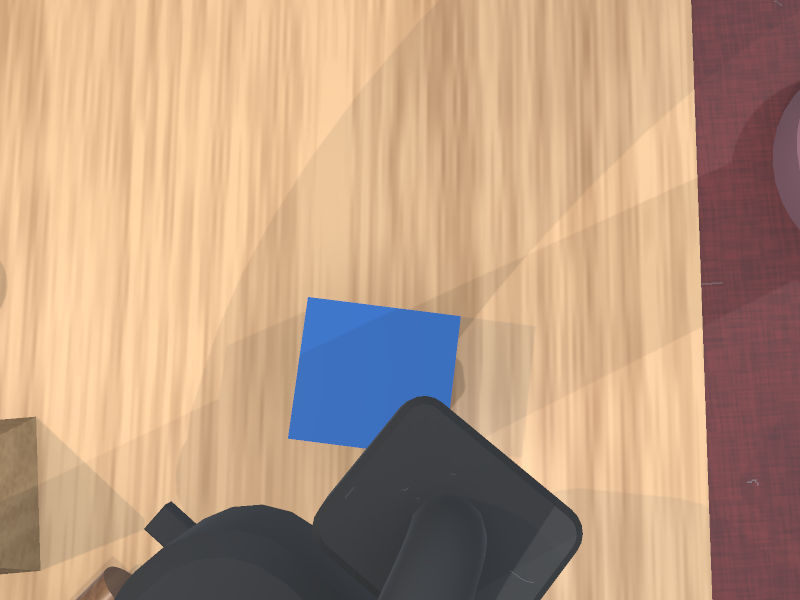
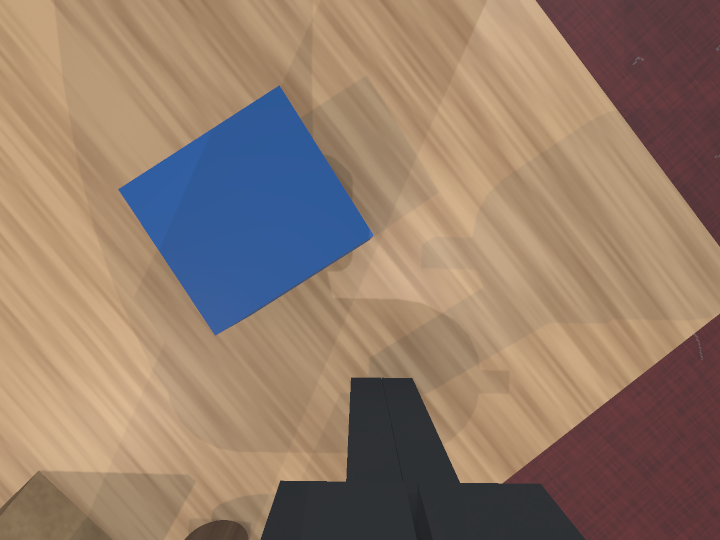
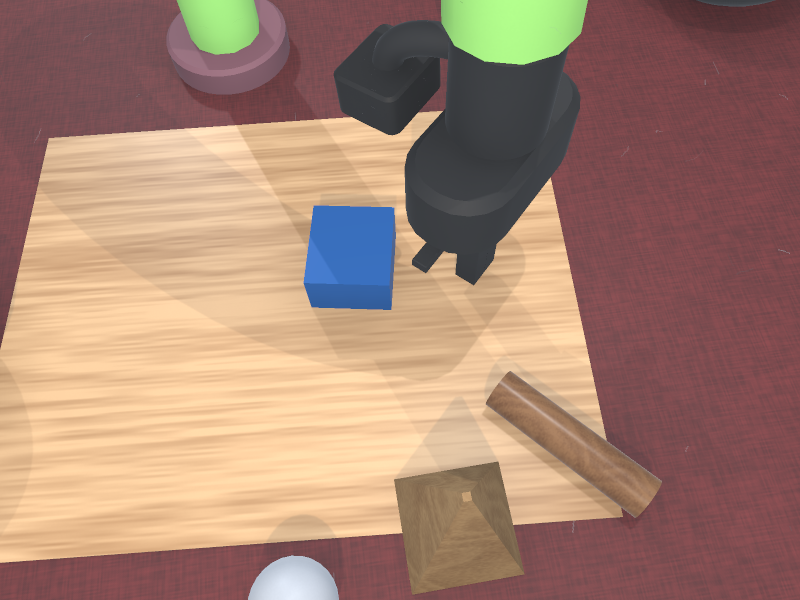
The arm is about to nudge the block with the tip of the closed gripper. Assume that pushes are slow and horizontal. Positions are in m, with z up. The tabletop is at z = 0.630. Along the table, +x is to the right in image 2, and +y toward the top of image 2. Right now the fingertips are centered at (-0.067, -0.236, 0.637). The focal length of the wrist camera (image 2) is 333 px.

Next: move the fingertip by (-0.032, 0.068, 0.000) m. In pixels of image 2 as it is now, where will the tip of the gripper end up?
(293, 208)

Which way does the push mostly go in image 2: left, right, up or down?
up

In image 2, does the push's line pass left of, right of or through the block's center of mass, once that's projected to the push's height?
Right of it

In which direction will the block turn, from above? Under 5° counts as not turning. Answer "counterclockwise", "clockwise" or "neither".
counterclockwise

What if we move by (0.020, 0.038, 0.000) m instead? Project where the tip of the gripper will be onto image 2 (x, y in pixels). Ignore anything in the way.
(434, 292)
